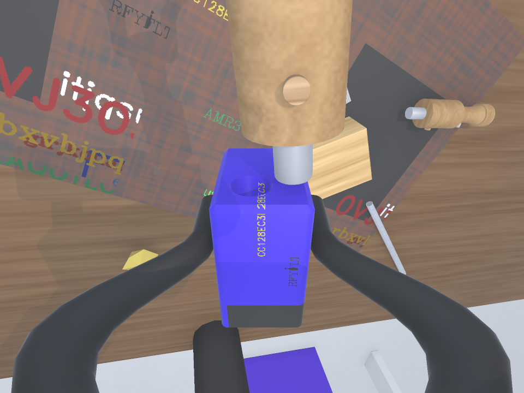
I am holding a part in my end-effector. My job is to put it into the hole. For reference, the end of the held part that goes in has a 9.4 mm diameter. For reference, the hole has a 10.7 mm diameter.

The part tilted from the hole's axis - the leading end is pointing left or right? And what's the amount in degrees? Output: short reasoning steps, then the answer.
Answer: Leading end at (293,175)
30 mm back along its center line: (289,42)
If it were straight, that would be at (301,41)
The difference has a component of 12.2 px left
At about 5.07 px/mm, that's 12.2 / 5.07 = 2.4 mm
Its tail end leans asin(2.4 / 30) = 5° that way, so its leading end points right
So: right, 5°
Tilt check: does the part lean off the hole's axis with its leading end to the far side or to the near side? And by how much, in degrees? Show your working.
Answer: Leading end at (293,175)
30 mm back along its center line: (289,42)
If it were straight, that would be at (301,41)
The difference has a component of 0.0 px to the far side
At about 0.59 px/mm, that's 0.0 / 0.59 = 0.0 mm
Its tail end leans asin(0.0 / 30) = 0° that way
So: 0°
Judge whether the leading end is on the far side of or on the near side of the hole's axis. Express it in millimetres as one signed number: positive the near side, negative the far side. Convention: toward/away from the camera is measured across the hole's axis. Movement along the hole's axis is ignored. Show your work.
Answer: Leading end at (293,175), hole at (251,185)
Gap along the axis ≈ 2.7 mm
Pushed straight in, it lands at (292,185)
Its miss has a component of 1.2 px to the far side
Scale that way ≈ 1.97 px/mm
Offset = 1.2 / 1.97 = 0.6 mm
So: -0.6
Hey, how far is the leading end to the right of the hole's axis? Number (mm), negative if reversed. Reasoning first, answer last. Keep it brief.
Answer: Leading end at (293,175), hole at (251,185)
Gap along the axis ≈ 2.7 mm
Pushed straight in, it lands at (292,185)
Its miss has a component of 41.7 px right
Scale that way ≈ 3.93 px/mm
Offset = 41.7 / 3.93 = 10.6 mm
So: 10.6
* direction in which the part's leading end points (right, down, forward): [0.08, 0.85, 0.53]
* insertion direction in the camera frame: [0.00, 0.85, 0.53]
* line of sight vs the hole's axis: 60°
